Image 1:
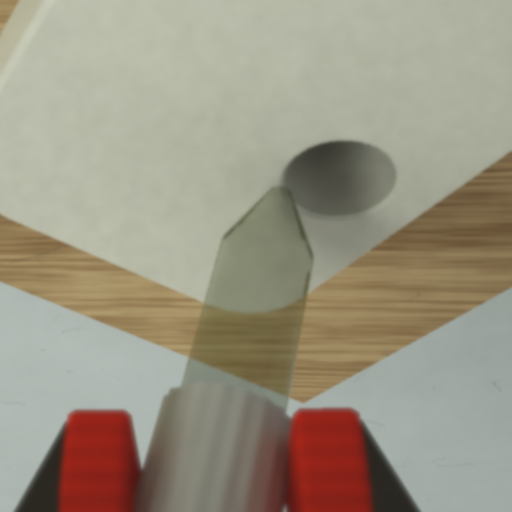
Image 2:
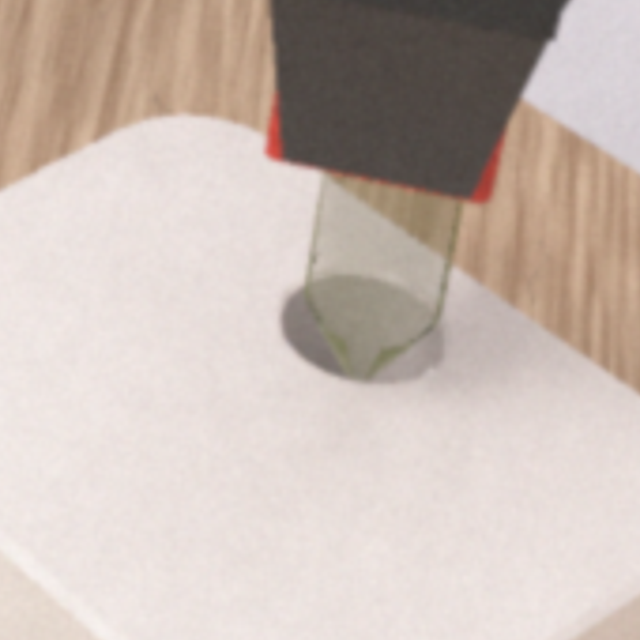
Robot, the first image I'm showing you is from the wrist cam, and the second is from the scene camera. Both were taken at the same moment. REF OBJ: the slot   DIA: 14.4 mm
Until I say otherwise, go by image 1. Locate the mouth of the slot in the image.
(339, 182)
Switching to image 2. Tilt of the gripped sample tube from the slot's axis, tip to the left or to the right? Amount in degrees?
right, 1°
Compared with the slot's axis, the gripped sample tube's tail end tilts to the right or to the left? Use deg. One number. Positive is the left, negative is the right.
1
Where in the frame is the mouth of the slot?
(363, 324)
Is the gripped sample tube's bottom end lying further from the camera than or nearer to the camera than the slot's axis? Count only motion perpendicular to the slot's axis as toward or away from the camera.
nearer
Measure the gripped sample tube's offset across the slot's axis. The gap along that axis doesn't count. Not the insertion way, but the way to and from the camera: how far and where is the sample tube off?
7.6 mm too close to the camera
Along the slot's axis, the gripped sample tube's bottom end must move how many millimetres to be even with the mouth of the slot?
1.6 mm
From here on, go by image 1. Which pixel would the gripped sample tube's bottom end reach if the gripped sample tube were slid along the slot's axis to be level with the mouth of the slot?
(280, 184)
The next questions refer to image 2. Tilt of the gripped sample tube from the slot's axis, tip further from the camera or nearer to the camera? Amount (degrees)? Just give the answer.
further, 10°
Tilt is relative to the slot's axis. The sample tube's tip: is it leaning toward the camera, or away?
away
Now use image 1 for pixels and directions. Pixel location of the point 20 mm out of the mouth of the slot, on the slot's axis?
(348, 310)
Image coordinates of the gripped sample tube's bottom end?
(280, 193)
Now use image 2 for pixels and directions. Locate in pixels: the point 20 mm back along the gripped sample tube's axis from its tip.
(386, 221)
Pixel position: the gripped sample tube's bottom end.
(360, 368)
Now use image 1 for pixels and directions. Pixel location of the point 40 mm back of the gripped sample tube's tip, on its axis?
(214, 480)
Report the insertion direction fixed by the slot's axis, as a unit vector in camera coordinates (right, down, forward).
[0.10, -0.76, 0.64]
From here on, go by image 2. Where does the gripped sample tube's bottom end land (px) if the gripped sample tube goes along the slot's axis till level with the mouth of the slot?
(357, 381)
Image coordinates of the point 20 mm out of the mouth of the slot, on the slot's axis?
(397, 153)
